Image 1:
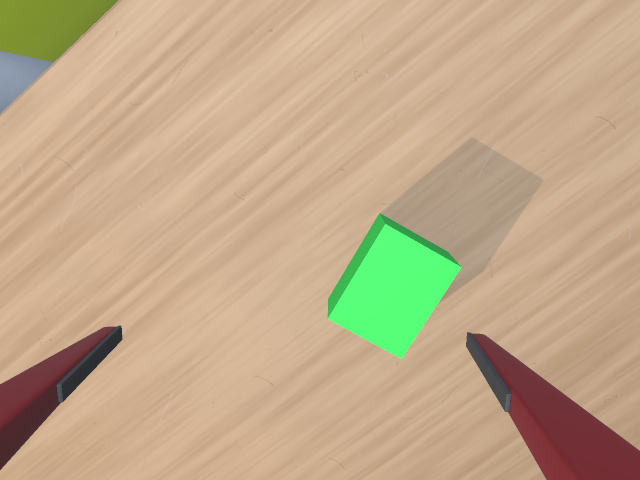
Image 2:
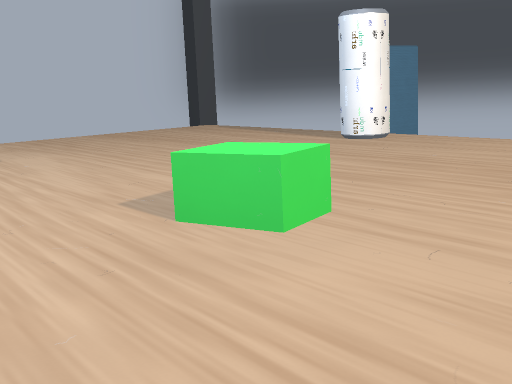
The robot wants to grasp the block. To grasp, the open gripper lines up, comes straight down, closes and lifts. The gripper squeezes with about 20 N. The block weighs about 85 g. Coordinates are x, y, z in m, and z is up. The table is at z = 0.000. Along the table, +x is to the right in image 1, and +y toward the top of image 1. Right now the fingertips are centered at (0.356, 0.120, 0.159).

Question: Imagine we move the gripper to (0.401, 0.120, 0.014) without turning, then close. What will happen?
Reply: It slips out as the fingers close.
